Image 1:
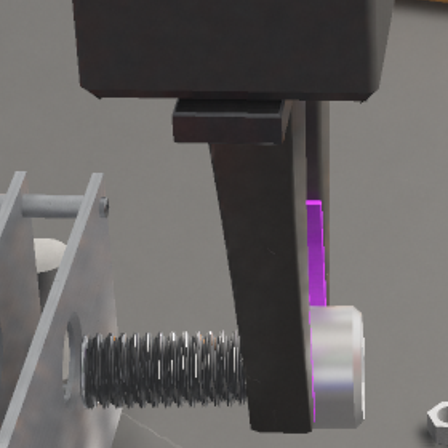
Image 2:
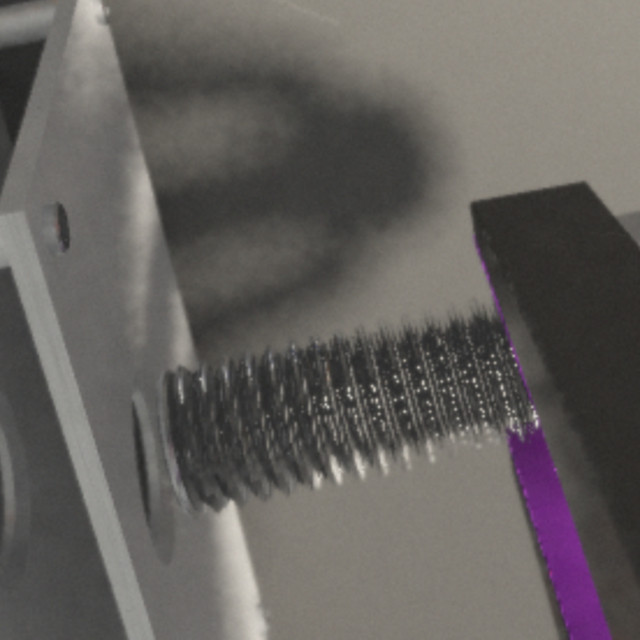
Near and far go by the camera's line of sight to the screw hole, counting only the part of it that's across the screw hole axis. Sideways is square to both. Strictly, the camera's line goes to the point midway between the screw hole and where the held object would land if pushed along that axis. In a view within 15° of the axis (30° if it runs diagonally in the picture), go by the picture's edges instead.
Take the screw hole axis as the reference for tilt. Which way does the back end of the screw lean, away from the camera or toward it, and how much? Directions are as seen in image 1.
Away from the camera, 3 degrees.
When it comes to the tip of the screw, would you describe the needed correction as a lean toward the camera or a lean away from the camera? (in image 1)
Away
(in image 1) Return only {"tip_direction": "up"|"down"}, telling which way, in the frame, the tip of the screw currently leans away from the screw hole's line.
{"tip_direction": "down"}
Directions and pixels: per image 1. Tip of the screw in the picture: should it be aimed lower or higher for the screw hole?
higher
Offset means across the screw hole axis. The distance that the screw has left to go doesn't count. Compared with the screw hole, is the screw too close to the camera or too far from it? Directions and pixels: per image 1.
Too far
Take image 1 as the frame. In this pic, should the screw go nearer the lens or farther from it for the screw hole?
Nearer
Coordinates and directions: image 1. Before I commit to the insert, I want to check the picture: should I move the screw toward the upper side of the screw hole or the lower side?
Move it toward the upper side in the picture.
